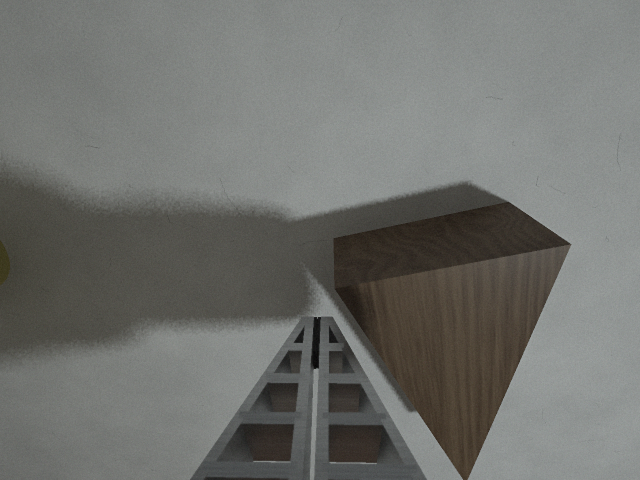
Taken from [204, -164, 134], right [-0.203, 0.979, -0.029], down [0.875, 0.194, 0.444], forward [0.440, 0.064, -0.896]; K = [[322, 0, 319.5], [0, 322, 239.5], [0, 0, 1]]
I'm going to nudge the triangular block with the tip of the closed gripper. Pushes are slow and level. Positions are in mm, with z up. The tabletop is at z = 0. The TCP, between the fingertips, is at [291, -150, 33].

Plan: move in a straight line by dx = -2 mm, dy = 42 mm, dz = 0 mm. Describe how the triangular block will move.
It slides, and turns clockwise by about 20° (seen from above).

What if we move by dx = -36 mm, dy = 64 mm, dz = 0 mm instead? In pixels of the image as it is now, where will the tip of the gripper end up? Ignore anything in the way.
[509, 281]

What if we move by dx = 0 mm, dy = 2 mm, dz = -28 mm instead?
[323, 286]
